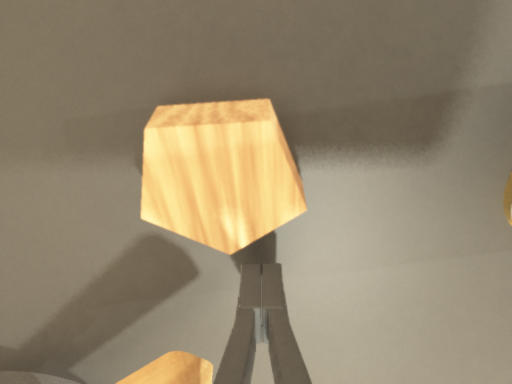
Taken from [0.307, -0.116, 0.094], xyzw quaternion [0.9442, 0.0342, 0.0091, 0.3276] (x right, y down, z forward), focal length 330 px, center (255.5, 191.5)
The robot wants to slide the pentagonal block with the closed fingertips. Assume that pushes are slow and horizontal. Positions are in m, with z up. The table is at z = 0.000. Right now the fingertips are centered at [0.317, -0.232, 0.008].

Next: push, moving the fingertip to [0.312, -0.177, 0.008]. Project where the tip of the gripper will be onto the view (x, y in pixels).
[258, 176]

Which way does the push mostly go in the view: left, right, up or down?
up

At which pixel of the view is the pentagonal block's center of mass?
[221, 179]

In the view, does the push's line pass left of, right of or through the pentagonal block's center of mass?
Right of it

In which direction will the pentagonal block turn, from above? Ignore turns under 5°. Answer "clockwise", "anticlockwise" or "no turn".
anticlockwise

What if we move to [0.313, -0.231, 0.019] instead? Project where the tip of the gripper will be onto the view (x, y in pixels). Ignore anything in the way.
[250, 302]

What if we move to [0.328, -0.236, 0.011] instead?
[285, 294]
